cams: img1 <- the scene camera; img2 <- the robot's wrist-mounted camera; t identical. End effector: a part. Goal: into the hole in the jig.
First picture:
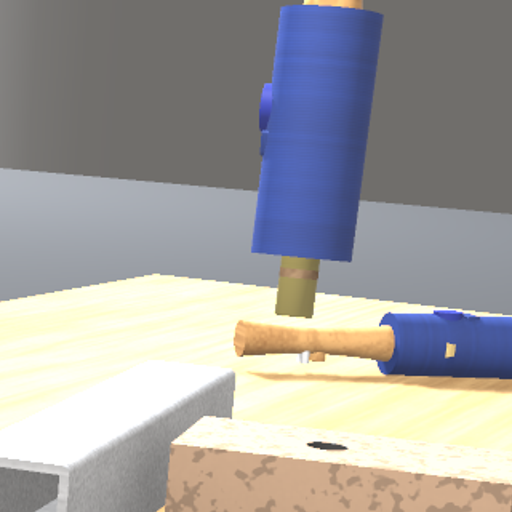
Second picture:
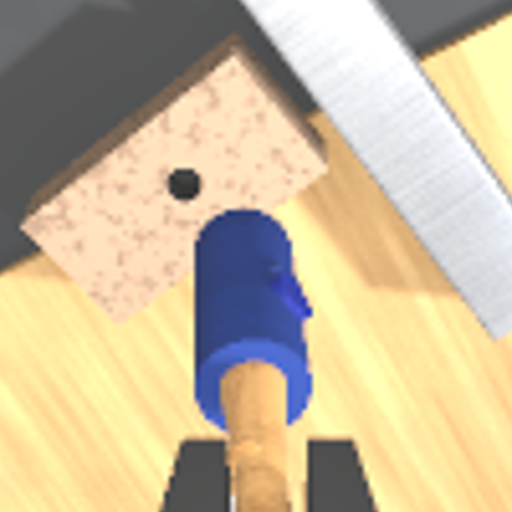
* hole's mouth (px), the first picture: (327, 446)
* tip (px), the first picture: (293, 316)
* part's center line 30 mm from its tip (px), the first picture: (322, 86)
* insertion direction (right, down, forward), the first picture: [-0.06, 0.97, 0.24]
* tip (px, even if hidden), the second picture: (240, 225)
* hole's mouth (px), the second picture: (184, 184)
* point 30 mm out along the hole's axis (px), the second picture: (171, 269)
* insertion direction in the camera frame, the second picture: [0.00, -0.42, 0.91]
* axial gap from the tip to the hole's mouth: 16 mm
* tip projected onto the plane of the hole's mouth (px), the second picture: (242, 183)
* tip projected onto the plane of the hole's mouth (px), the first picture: (281, 433)
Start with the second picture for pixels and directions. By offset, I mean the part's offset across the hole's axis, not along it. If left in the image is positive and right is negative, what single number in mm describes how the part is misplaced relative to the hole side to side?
-9 mm
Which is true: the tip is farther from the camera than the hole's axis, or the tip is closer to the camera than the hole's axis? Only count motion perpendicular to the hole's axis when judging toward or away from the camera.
closer
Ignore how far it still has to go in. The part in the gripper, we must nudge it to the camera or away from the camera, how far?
Away from the camera, 1 mm.
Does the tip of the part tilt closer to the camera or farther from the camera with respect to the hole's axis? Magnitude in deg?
closer, 4°
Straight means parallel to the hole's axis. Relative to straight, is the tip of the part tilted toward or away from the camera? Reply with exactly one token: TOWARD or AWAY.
TOWARD
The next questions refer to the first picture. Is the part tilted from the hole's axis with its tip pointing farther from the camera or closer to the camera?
closer
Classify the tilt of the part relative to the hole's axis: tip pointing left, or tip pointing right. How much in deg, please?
left, 1°
